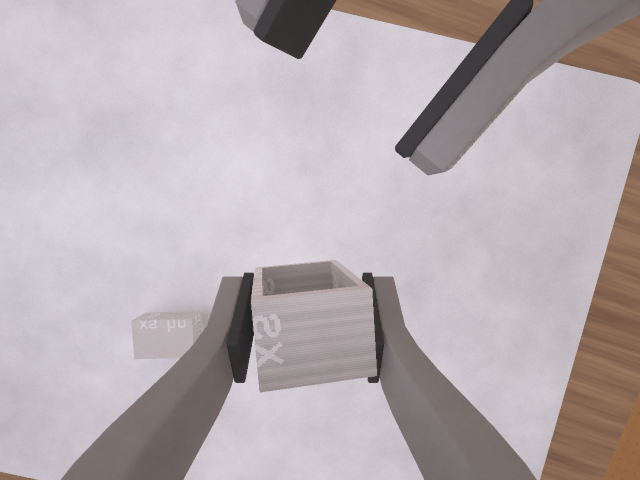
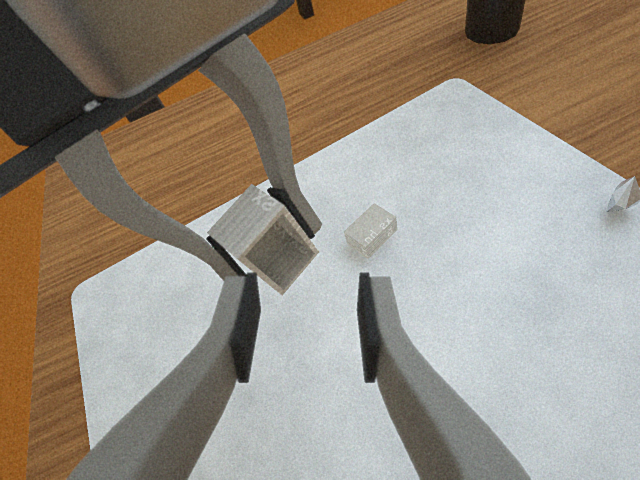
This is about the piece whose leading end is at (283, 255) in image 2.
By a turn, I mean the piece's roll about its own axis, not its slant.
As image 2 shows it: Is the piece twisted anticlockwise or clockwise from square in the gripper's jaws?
Anticlockwise

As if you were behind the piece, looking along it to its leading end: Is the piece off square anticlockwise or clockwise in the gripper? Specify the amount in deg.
9 deg clockwise

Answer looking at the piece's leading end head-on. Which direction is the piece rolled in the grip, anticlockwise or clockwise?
Anticlockwise
